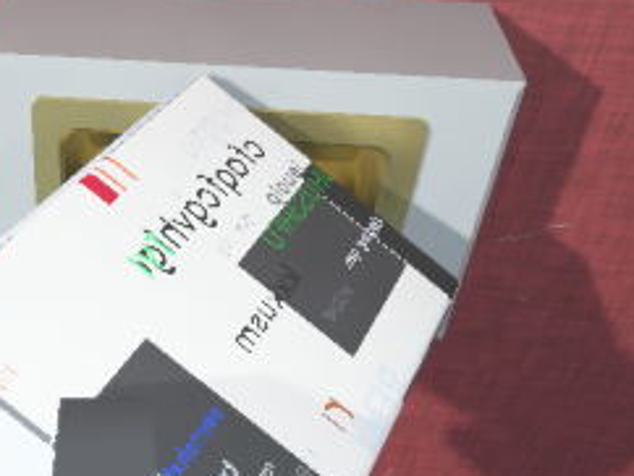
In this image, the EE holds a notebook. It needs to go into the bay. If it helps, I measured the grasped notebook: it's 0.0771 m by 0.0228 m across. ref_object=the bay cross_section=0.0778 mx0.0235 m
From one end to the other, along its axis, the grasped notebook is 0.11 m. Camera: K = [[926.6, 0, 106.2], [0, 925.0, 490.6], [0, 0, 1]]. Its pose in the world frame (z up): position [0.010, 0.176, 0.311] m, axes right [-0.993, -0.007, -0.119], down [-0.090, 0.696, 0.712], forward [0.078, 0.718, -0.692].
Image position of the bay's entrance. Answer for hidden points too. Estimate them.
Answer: (219, 187)

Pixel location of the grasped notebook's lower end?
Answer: (305, 211)

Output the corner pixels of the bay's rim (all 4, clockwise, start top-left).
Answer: (63, 132), (389, 152), (368, 240), (66, 219)

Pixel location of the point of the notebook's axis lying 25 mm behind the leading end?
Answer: (265, 262)

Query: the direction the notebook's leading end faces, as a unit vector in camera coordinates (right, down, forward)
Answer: [0.48, -0.63, 0.61]

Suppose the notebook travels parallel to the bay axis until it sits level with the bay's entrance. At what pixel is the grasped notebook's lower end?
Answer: (303, 181)

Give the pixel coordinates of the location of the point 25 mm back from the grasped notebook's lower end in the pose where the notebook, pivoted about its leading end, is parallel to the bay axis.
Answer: (308, 270)

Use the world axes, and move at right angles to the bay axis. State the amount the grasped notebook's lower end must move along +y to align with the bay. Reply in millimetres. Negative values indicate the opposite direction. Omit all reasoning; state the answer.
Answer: +2.9

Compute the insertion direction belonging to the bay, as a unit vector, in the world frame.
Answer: [0.00, 0.00, -1.00]

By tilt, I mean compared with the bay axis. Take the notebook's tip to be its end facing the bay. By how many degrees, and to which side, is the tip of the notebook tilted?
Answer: 21° to the right

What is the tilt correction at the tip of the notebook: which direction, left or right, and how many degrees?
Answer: Left, 21°

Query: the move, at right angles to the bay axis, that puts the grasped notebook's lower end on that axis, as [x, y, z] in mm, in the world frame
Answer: [20.2, 2.9, 0.0]

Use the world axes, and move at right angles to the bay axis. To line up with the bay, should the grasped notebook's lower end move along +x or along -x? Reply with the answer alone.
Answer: +x

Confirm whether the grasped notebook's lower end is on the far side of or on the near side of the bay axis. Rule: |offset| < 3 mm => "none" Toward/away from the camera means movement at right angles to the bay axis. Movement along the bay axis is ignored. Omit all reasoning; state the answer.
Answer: none

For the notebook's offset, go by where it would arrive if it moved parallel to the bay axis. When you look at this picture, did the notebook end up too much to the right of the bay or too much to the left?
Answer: right

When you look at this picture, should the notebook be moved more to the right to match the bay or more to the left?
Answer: left

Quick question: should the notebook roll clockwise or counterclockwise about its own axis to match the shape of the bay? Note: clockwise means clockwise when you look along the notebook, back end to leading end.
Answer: counterclockwise

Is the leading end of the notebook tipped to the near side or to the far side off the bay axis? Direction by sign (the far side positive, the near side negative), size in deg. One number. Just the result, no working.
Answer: +3

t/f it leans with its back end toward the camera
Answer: true

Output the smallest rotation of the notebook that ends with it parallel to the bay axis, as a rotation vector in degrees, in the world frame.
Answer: [0, -22, 0]
